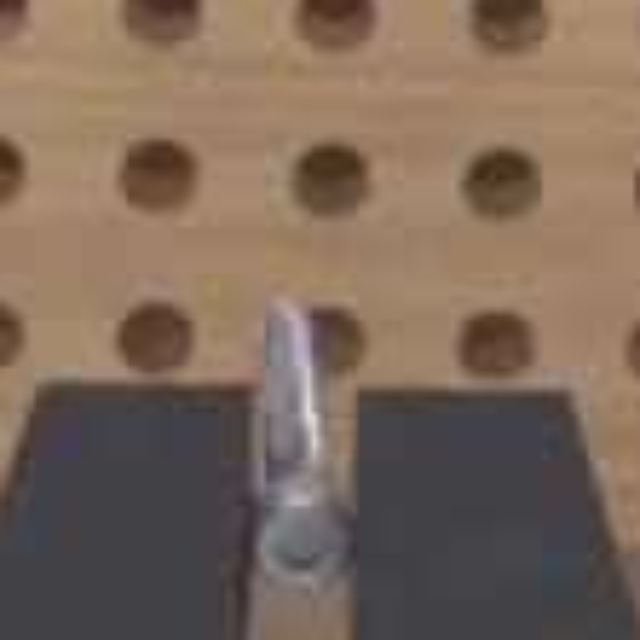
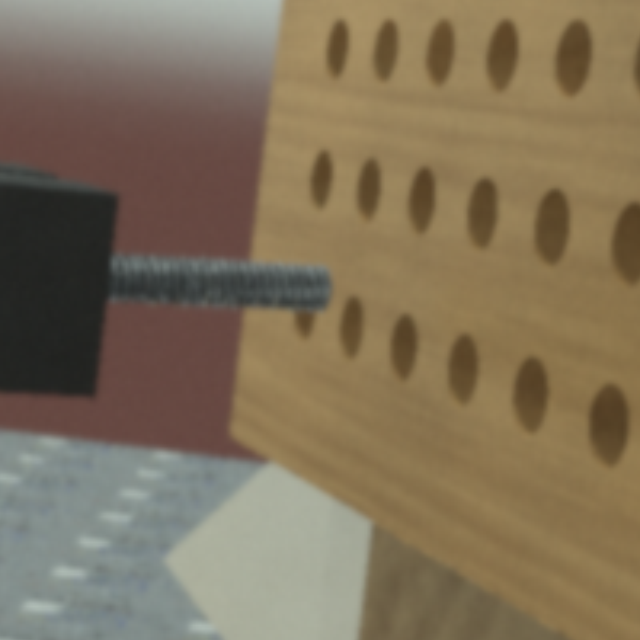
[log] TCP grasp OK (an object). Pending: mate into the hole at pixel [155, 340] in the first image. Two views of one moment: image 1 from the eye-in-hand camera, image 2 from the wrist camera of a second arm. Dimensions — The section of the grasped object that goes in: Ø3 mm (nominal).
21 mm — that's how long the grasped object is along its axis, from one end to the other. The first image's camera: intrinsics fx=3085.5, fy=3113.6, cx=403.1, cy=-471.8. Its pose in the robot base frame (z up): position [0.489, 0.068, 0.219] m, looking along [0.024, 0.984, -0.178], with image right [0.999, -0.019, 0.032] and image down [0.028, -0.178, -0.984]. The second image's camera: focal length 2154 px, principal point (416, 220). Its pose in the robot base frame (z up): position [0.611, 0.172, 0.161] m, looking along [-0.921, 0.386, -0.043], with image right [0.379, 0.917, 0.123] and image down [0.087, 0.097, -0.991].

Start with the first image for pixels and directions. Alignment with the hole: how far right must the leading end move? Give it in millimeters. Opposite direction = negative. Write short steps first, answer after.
Leading end at (284, 329), hole at (155, 340)
Gap along the axis ≈ 4.8 mm
Pushed straight in, it lands at (286, 290)
Its miss has a component of 125.7 px right
Scale that way ≈ 18.73 px/mm
Offset = 125.7 / 18.73 = 6.7 mm
=> -6.7

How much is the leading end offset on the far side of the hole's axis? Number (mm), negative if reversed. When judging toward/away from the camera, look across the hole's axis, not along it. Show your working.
The first image: leading end at (284, 329), hole at (155, 340)
The second image: leading end at (324, 289), hole at (351, 328)
Let g be the gap along the axis, d the offset away from the first image's camera, and s the offset to the right in the first image
s ≈ 6.7 mm
In the first image it looks -1.4 mm out along the axis: 0.42 g + 0.9 d - 0.04 s = -1.4
In the second image it looks 1.9 mm out along the axis: 0.93 g + 0.06 d - 0.36 s = 1.9
Solving: g = 4.9 mm, d = -3.5 mm
=> -3.5

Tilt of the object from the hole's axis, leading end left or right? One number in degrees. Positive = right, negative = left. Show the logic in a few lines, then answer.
Leading end at (284, 329)
20 mm back along its center line: (300, 533)
If it were straight, that would be at (276, 521)
The difference has a component of 25.5 px right
At about 21.98 px/mm, that's 25.5 / 21.98 = 1.2 mm
Its rear end leans asin(1.2 / 20) = 3° that way, so its leading end points left
=> -3

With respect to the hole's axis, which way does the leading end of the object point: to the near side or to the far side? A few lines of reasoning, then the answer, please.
Leading end at (284, 329)
20 mm back along its center line: (300, 533)
If it were straight, that would be at (276, 521)
The difference has a component of 11.0 px to the far side
At about 20.58 px/mm, that's 11.0 / 20.58 = 0.5 mm
Its rear end leans asin(0.5 / 20) = 1° that way, so its leading end points to the near side
=> near side
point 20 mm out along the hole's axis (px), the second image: (51, 303)
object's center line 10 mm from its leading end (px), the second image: (170, 281)
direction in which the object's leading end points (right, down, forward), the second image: [0.90, 0.06, 0.44]
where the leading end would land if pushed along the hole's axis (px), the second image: (396, 295)

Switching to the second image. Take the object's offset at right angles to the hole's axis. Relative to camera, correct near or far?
Far

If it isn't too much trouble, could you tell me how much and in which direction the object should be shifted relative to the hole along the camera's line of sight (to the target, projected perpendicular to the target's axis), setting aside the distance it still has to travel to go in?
7.2 mm away from the camera
